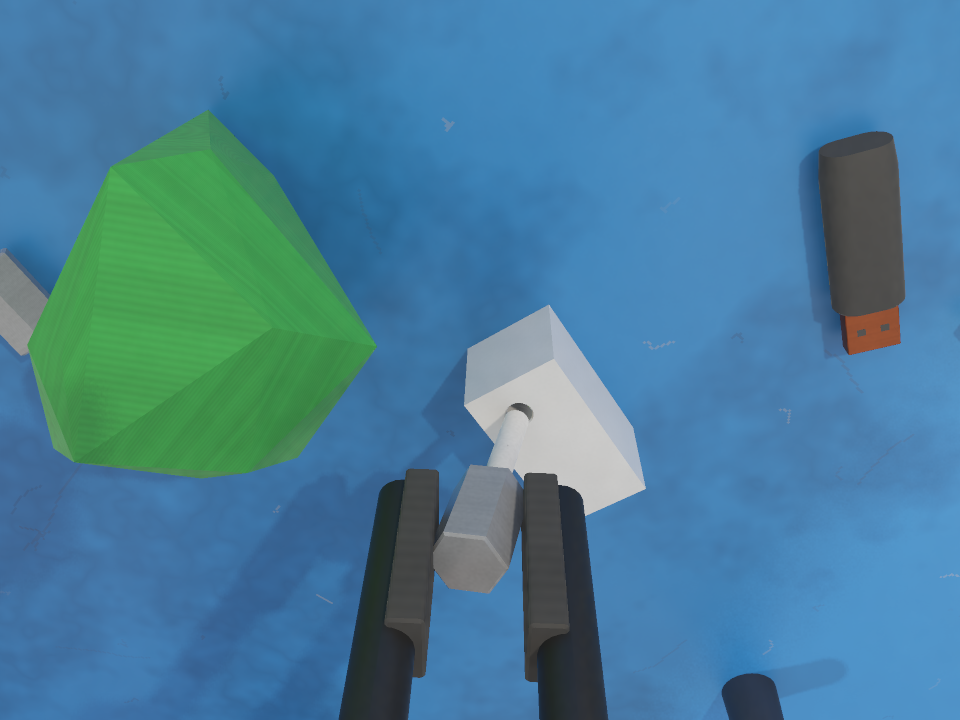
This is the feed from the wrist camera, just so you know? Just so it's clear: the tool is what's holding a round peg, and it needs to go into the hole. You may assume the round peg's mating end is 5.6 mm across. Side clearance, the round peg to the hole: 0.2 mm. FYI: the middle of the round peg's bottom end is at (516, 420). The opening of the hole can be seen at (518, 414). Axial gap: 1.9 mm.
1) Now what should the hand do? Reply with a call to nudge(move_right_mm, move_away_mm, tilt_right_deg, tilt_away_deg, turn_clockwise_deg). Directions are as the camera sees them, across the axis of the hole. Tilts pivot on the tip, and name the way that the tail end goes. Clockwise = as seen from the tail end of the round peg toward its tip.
nudge(0.6, -0.2, 11, 3, 0)
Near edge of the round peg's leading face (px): (516, 410)
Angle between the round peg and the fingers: 12°
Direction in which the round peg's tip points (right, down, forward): [0.23, -0.48, 0.85]
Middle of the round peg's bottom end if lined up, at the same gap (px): (519, 419)
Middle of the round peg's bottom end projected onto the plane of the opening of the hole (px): (516, 415)
